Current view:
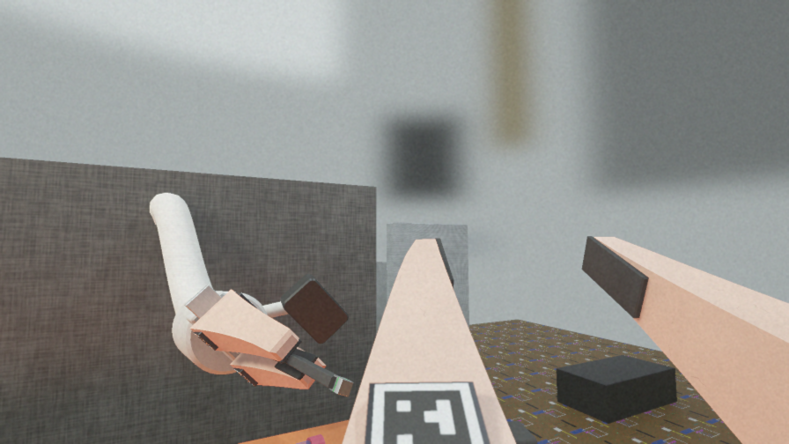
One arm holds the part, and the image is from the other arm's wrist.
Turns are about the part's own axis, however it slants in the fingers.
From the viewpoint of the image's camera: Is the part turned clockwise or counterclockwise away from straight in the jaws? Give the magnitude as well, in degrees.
counterclockwise, 22°
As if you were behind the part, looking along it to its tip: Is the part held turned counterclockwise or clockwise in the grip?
clockwise
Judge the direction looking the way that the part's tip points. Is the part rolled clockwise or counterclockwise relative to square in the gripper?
clockwise
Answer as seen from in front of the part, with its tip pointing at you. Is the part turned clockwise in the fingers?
no
